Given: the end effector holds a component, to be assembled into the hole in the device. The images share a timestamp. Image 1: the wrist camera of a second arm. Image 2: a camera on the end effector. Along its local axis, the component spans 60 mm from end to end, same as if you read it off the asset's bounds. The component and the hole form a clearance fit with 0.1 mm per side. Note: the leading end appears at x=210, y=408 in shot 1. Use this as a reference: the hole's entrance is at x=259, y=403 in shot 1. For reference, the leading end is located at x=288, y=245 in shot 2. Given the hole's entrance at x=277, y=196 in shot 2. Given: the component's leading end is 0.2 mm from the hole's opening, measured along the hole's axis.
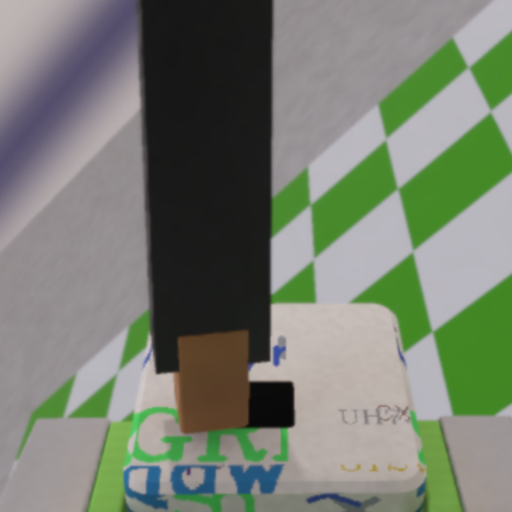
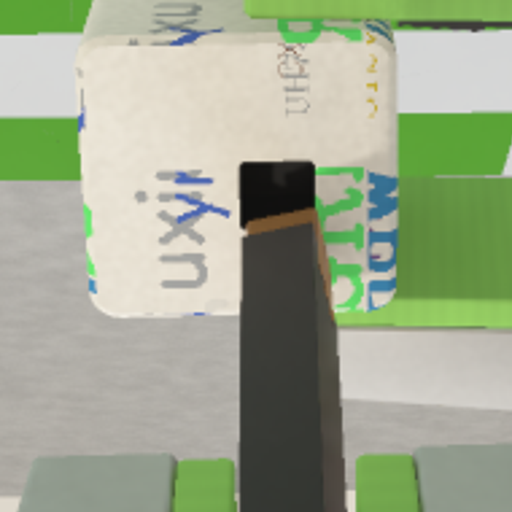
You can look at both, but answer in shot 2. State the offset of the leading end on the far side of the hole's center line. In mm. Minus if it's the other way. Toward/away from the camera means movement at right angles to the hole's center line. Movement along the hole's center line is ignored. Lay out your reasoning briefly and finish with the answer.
Shot 2: leading end at x=288, y=245, hole at x=277, y=196
Shot 1: leading end at x=210, y=408, hole at x=259, y=403
Let g be the gap along the axis, d the offset away from shot 2's camera, and s the offset to the right in shot 2
s ≈ 0.8 mm
In shot 2 it looks 3.4 mm out along the axis: 0.42 g + 0.91 d - 0.01 s = 3.4
In shot 1 it looks -0.3 mm out along the axis: 0.74 g + 0.02 d - 0.67 s = -0.3
Solving: g = 0.2 mm, d = 3.6 mm
Answer: +3.6
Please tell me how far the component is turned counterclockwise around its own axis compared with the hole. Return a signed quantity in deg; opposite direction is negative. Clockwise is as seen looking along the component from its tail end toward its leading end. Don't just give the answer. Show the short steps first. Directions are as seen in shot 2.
Across its leading end, its midline runs from x=254, y=252 to x=323, y=237
Matched to the hole, that would run from x=253, y=246 to x=324, y=244
So it's rolled about 11° counterclockwise
Answer: +11
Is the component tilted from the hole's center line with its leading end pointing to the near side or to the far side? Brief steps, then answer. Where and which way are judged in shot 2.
If it were straight, the component would be seen about 27° from end-on
It's seen about 25° from end-on
Its tail end leans 27 - 25 = 2° to the near side, so its leading end points to the far side
Answer: far side
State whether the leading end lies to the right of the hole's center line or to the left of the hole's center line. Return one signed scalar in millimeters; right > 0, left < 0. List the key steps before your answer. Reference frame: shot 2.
Leading end at x=288, y=245, hole at x=277, y=196
Gap along the axis ≈ 0.2 mm
Pushed straight in, it lands at x=288, y=243
Its miss has a component of 11.1 px right
Scale that way ≈ 14.39 px/mm
Offset = 11.1 / 14.39 = 0.8 mm
Answer: +0.8
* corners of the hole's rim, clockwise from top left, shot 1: x=226, y=380, x=294, y=380, x=295, y=428, x=223, y=428
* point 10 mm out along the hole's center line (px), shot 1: x=258, y=295
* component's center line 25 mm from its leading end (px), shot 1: x=204, y=95
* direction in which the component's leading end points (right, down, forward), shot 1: [-0.03, 0.85, 0.53]
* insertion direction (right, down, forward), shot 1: [0.00, 0.85, 0.53]
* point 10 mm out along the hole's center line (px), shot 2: x=277, y=262
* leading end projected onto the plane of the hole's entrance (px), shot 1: x=210, y=410
